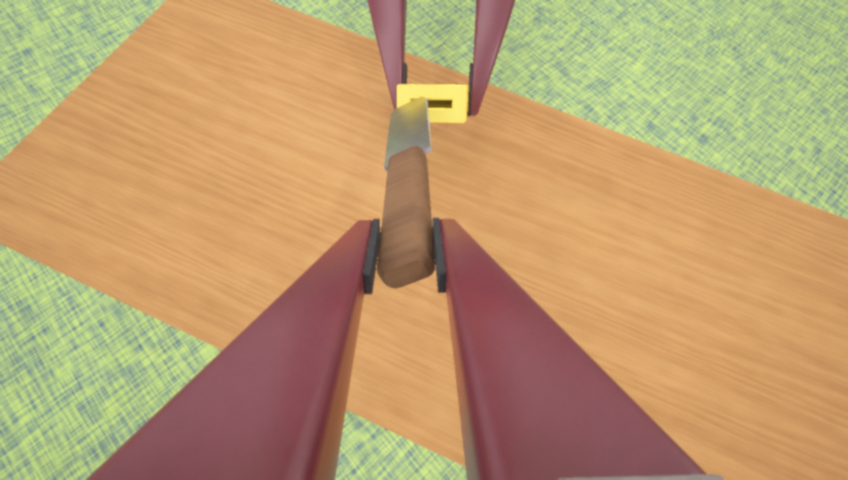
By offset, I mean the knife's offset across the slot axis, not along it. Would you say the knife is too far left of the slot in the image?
Yes
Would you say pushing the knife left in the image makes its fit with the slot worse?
Yes
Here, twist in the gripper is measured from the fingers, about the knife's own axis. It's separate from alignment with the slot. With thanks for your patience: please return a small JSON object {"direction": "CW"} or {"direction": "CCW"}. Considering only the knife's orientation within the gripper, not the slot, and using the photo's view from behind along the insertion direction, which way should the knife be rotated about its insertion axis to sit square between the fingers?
{"direction": "CW"}
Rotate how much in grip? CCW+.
-25°
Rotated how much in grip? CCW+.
+25°
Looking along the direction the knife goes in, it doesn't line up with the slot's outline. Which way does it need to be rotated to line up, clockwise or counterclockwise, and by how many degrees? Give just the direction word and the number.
clockwise 25
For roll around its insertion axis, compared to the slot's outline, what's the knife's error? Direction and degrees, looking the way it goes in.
Counterclockwise 25°
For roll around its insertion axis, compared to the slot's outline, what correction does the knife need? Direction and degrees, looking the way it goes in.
Clockwise 25°
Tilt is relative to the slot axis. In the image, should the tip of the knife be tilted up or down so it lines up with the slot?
down
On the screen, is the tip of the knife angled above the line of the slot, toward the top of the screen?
Yes
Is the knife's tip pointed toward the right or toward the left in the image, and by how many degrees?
Toward the left, 8°
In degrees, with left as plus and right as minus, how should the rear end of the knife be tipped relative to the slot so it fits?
+8°
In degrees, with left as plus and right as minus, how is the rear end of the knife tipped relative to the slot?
-8°
